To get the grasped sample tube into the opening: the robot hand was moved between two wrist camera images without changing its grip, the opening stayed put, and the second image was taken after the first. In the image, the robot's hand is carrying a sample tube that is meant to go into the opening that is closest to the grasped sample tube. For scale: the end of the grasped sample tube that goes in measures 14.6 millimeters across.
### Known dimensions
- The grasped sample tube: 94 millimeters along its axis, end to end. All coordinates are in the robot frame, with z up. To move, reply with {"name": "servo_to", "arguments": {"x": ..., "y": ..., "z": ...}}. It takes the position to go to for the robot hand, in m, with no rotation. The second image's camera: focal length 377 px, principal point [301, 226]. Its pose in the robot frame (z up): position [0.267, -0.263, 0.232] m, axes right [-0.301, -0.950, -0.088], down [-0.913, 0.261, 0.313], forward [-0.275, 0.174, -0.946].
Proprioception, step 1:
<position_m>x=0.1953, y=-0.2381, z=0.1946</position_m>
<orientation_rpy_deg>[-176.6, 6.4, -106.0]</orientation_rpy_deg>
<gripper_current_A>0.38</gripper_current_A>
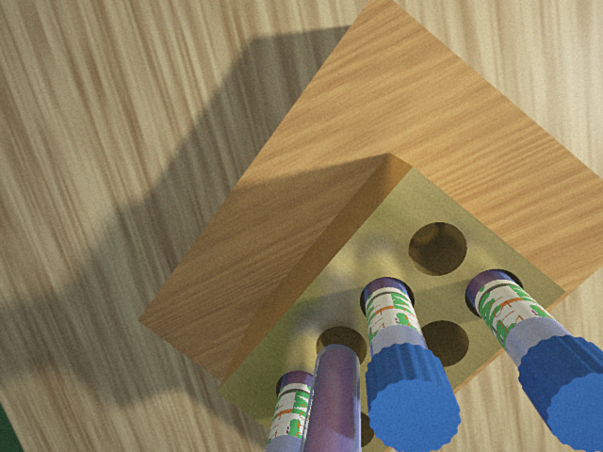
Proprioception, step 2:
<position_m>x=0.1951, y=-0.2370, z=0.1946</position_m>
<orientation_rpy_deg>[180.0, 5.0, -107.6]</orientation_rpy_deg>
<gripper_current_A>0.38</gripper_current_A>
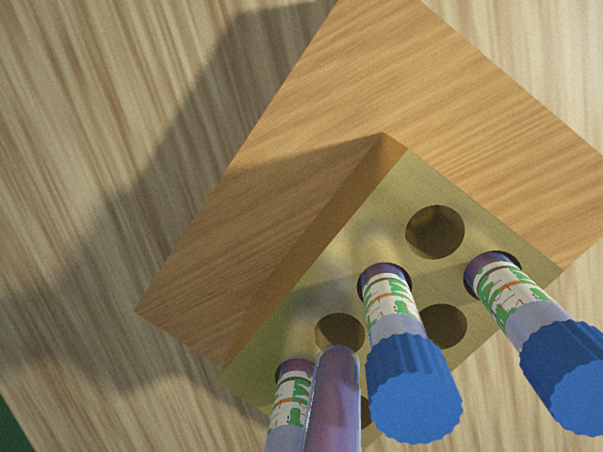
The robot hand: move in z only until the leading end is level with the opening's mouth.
{"name": "servo_to", "arguments": {"x": 0.1951, "y": -0.2370, "z": 0.1868}}
